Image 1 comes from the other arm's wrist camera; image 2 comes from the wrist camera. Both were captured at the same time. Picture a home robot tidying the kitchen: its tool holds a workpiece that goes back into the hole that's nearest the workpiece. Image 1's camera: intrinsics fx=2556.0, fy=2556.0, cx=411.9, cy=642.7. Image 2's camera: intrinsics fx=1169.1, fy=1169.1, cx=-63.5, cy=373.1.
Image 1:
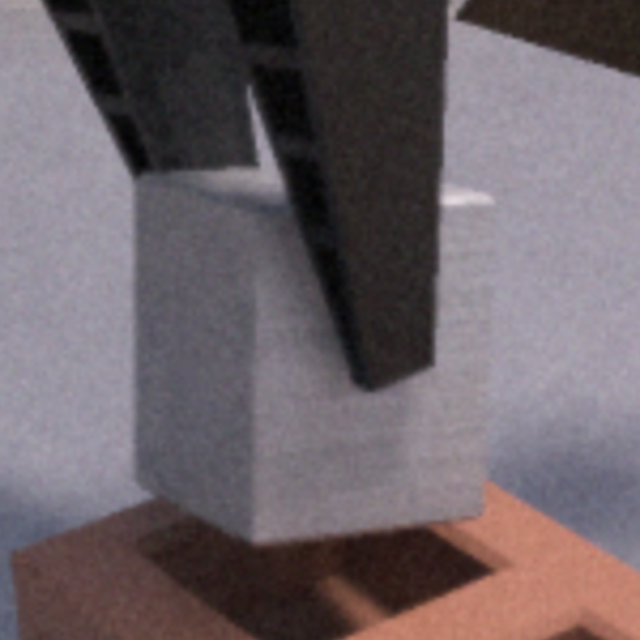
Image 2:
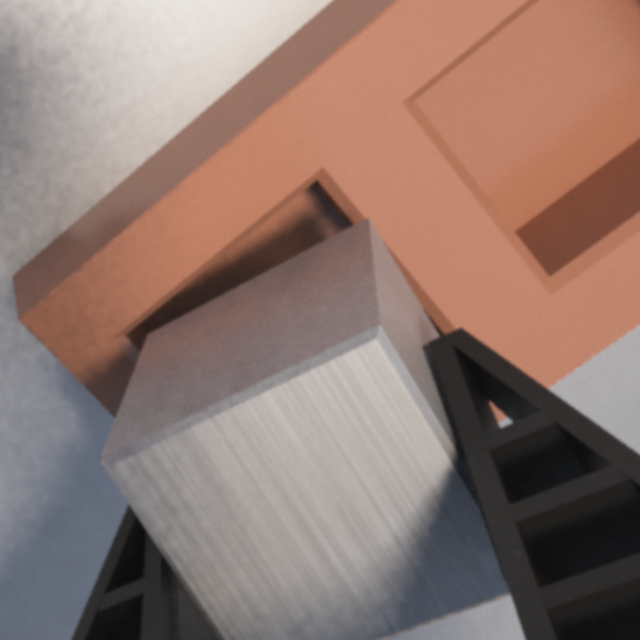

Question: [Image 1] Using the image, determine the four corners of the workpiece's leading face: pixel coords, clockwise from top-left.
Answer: [144, 490], [351, 468], [473, 520], [255, 547]
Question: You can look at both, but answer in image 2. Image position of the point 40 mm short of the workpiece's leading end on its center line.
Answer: [310, 520]
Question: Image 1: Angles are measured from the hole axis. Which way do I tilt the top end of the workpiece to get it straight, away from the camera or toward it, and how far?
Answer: Toward the camera, 16 degrees
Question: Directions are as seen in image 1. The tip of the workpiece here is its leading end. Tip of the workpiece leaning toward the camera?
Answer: Yes
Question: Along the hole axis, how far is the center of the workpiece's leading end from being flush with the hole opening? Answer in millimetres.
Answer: 8 mm
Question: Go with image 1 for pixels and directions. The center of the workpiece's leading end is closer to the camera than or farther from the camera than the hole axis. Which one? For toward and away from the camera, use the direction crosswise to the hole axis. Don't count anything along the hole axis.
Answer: Closer
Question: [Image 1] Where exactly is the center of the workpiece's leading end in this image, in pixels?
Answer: [306, 505]
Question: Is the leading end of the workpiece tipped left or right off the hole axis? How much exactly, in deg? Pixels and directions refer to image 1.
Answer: Left, 3°
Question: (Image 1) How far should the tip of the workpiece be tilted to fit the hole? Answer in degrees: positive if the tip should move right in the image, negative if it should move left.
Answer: +3°
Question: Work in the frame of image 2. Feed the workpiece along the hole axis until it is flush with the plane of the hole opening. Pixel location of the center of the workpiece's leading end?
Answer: [299, 352]
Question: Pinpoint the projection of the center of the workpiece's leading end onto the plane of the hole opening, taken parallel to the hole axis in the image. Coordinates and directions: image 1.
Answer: [308, 557]
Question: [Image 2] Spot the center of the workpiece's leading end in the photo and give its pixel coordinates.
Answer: [315, 375]
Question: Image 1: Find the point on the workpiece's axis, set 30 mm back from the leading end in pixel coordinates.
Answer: [311, 271]
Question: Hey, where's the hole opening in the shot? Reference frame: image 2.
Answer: [292, 345]
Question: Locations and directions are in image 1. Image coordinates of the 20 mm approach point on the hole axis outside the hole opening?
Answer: [313, 418]
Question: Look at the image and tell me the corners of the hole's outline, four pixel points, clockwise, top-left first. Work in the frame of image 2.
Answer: [126, 339], [320, 182], [458, 350], [267, 489]
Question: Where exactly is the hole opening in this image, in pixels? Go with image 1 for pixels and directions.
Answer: [318, 553]
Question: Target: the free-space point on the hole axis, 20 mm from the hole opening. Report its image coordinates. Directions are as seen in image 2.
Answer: [333, 407]
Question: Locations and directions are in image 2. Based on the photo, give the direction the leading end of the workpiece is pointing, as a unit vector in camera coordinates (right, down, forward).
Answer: [0.29, -0.38, 0.87]
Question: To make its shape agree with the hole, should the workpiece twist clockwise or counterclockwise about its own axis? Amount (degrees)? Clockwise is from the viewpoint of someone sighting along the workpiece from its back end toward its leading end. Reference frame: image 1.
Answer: Counterclockwise, 7°
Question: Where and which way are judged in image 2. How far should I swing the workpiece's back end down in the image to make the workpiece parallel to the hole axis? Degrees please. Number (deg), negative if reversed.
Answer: 1
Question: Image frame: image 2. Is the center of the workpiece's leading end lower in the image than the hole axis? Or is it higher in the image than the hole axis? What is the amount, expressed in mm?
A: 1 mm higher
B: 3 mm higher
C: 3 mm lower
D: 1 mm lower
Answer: D
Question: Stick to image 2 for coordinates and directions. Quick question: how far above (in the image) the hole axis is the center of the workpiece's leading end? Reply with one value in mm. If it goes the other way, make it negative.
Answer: -1
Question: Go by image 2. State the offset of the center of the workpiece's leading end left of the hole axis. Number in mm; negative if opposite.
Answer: -1
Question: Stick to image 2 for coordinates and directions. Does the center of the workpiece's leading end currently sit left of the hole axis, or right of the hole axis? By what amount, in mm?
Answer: Right, 1 mm
